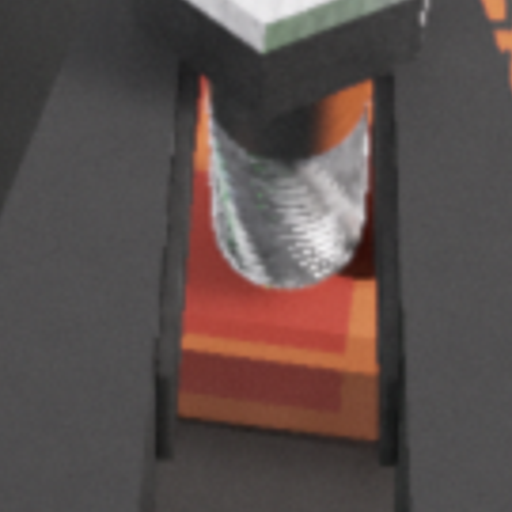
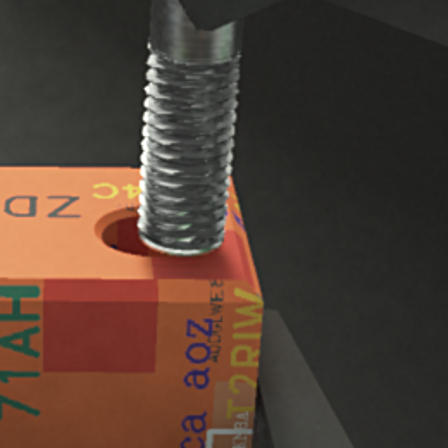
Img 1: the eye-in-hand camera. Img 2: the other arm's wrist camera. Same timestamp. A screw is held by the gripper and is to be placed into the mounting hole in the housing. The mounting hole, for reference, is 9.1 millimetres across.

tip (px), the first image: (288, 221)
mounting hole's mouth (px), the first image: (363, 194)
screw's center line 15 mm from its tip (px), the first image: (288, 111)
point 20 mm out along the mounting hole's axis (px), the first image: (376, 35)
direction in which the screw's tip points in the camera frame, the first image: [-0.02, 0.52, 0.86]
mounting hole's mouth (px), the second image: (150, 230)
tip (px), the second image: (181, 237)
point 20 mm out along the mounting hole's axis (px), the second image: (158, 23)
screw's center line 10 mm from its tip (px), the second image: (188, 135)
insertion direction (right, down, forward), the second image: [-0.02, 0.90, 0.43]
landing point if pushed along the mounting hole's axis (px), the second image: (180, 249)
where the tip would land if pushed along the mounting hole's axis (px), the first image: (288, 230)
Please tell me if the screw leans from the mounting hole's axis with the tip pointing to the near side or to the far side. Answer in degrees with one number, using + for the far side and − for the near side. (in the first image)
+1
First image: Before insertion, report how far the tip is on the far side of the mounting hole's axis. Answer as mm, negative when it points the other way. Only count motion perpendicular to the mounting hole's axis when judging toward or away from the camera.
-2.2
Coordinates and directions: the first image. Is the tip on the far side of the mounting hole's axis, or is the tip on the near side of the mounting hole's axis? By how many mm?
2.2 mm to the near side
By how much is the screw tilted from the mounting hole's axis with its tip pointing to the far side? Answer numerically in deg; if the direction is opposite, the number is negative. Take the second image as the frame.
+1
